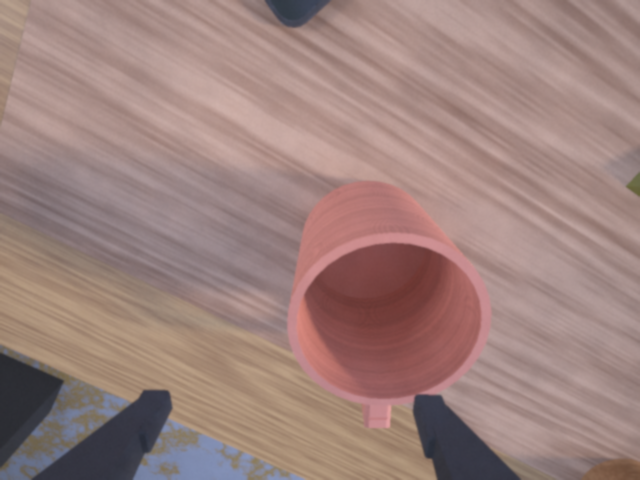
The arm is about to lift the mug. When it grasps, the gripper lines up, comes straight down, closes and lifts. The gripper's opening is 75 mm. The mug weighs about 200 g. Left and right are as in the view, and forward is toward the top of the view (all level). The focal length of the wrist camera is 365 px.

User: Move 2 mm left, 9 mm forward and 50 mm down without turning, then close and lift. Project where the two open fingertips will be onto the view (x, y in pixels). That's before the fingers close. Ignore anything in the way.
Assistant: [211, 294] and [385, 297]

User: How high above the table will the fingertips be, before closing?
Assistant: 62 mm

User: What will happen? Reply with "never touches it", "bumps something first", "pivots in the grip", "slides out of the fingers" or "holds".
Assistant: holds
